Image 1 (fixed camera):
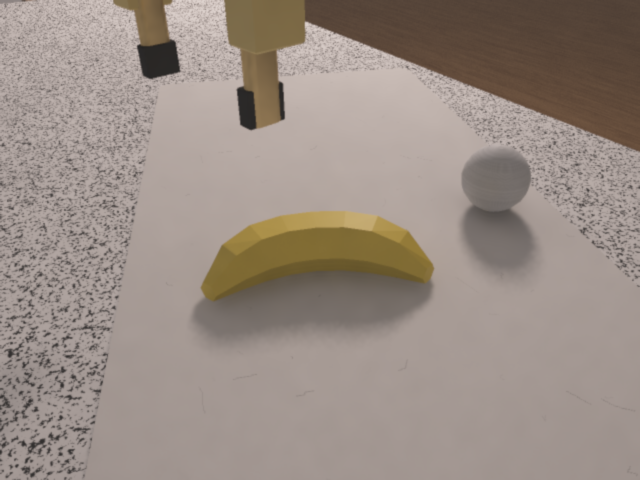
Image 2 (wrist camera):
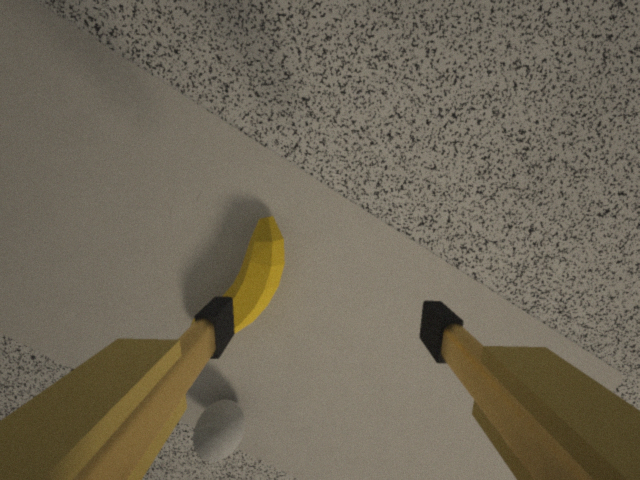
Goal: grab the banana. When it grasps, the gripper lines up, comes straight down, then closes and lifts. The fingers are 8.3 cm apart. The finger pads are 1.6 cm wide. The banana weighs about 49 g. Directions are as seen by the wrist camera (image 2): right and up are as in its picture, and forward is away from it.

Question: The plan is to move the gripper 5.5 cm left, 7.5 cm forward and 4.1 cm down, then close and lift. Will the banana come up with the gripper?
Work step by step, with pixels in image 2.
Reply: Open fingertips: [199, 337] and [306, 339]
Their height above the table: 1.4 cm
Way in: a finger hits the banana at [196, 329].
Answer: No.

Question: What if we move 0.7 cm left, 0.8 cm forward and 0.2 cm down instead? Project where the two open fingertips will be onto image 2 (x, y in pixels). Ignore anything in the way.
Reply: [226, 314] and [398, 318]

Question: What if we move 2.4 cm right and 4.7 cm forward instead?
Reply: [297, 291] and [425, 294]

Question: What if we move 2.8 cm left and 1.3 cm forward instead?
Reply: [187, 307] and [353, 310]

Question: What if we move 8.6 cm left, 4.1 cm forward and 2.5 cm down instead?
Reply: [121, 334] and [253, 336]

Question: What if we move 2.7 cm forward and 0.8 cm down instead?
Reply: [252, 313] and [399, 316]

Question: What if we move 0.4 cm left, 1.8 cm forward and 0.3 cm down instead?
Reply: [238, 310] and [397, 313]

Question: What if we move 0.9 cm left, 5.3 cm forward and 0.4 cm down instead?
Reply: [250, 296] and [372, 298]

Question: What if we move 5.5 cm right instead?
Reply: [356, 316] and [543, 319]
